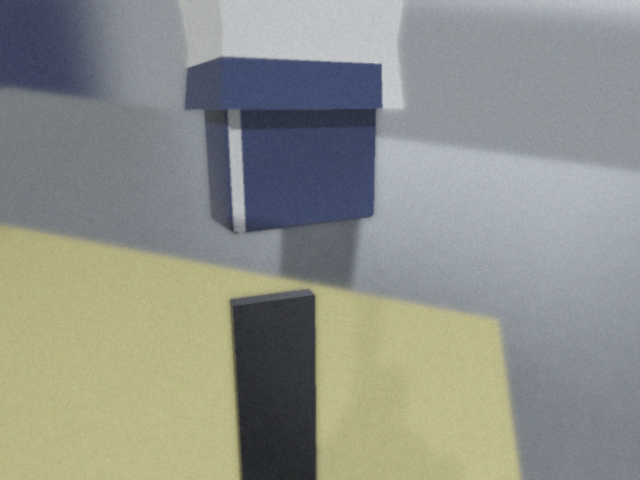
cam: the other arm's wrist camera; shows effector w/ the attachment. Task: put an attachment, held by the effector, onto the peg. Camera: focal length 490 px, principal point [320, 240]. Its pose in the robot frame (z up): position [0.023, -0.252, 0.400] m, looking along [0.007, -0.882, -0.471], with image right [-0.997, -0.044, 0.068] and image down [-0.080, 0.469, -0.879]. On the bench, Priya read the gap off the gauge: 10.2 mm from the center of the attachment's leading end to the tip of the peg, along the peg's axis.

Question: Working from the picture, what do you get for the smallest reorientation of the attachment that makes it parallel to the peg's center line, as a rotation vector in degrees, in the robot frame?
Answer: [0, 0, 0]
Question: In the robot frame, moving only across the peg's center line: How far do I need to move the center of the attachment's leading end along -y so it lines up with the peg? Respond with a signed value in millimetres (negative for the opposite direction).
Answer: +7.1
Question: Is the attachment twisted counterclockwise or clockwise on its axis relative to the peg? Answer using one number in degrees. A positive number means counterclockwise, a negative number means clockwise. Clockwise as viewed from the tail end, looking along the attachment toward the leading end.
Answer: +7.7
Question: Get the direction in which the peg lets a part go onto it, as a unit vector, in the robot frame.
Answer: [-0.08, 0.23, -0.97]
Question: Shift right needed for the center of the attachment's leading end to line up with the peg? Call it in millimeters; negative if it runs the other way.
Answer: -2.2
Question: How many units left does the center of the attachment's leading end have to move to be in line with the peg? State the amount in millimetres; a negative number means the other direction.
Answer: +2.2
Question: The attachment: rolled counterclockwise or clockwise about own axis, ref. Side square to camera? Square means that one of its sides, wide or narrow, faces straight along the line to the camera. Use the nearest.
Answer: Counterclockwise
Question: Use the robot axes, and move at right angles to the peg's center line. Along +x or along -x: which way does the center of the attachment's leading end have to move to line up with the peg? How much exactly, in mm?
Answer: 3.0 mm +x
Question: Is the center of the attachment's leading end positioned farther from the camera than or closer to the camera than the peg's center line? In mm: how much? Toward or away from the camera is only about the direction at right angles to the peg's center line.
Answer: 7.6 mm closer
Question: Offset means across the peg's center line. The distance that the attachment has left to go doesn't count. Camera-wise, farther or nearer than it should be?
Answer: Nearer
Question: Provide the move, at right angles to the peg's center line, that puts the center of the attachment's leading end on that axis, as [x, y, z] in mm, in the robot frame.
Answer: [3.0, -7.1, -1.9]
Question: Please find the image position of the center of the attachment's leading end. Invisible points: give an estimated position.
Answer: [293, 219]
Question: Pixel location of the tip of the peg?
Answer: [272, 296]
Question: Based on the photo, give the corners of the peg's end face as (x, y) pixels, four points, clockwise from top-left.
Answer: [228, 298], [309, 287], [315, 294], [232, 305]
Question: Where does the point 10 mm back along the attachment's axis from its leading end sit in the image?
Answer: [291, 103]
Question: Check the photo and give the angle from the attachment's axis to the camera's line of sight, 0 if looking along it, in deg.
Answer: 77.8
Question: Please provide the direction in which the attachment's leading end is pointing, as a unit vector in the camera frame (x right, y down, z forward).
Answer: [0.01, 0.97, 0.25]
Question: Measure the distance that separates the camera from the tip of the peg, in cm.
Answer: 5.4 cm
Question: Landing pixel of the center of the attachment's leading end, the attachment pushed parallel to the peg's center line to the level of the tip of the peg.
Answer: [295, 324]
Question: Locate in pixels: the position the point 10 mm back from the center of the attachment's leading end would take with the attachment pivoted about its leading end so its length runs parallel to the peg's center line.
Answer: [291, 103]
